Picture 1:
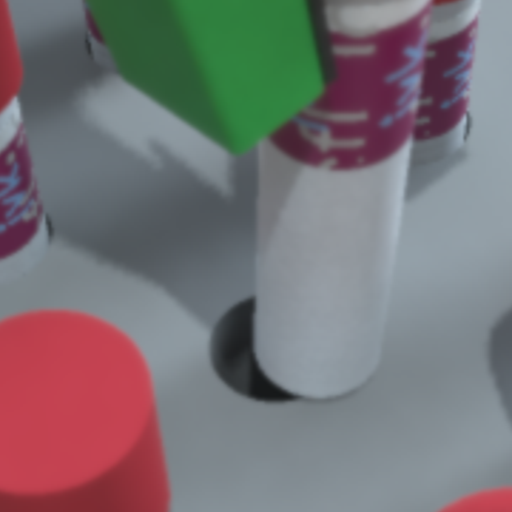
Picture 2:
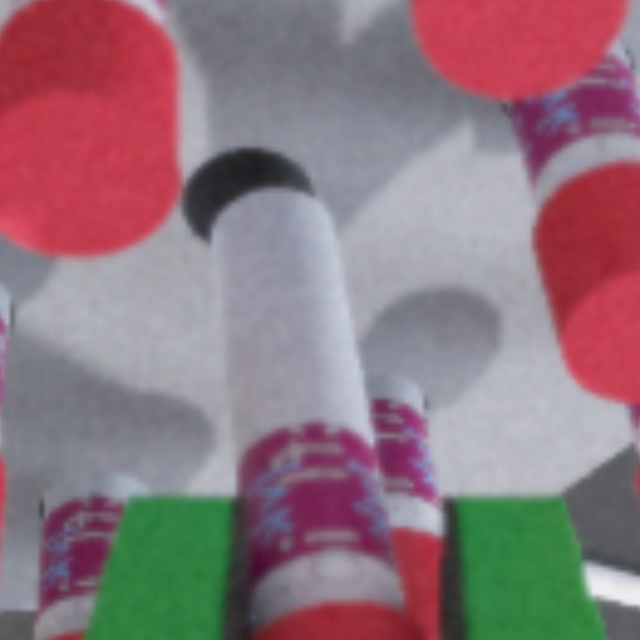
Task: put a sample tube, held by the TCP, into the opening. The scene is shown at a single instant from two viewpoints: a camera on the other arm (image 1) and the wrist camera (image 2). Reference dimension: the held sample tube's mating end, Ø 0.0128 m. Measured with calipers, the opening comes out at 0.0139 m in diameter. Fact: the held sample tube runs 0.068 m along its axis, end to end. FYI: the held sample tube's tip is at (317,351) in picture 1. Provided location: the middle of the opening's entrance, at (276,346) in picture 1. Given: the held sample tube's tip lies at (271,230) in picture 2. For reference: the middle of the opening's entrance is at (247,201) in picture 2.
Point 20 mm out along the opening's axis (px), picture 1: (270,218)
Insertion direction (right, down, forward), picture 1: [0.05, 0.57, 0.82]
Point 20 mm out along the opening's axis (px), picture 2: (256,331)
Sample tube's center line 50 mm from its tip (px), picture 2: (329,620)
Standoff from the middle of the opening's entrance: 0.5 mm
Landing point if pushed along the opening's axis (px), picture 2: (271,227)
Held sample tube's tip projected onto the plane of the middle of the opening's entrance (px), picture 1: (317,353)

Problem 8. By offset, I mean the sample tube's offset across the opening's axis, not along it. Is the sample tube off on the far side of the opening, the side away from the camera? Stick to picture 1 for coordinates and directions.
No

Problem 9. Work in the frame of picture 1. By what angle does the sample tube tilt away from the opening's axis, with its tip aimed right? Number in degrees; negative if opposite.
-3

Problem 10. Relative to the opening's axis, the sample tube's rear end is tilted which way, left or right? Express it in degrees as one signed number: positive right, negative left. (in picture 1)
+3

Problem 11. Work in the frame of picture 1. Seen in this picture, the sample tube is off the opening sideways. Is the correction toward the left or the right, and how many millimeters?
Toward the left, 4.2 mm

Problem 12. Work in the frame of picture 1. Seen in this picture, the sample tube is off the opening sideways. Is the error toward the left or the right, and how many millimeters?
Toward the right, 4.2 mm

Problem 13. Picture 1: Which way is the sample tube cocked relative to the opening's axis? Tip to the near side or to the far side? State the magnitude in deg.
0°
